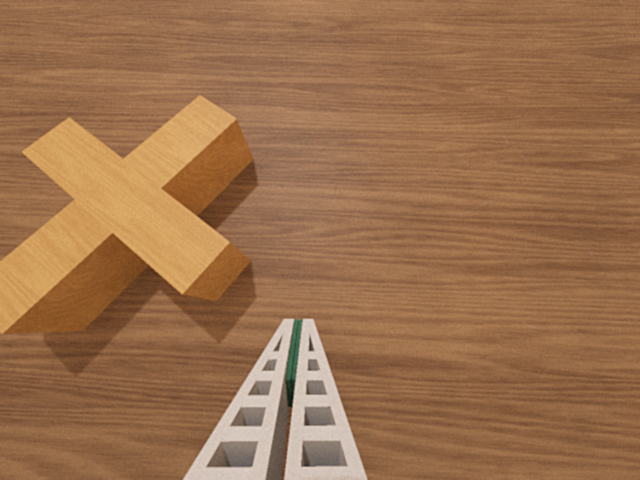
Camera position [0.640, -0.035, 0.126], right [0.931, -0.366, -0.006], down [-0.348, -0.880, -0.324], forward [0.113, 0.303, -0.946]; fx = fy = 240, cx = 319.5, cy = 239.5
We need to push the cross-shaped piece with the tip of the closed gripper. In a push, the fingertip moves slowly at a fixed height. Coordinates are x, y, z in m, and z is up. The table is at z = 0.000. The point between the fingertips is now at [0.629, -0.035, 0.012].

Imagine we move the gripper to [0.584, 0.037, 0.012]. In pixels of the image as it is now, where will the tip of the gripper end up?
[168, 226]

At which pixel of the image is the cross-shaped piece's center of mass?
[143, 209]

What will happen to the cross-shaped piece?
It slides along with almost no turn.
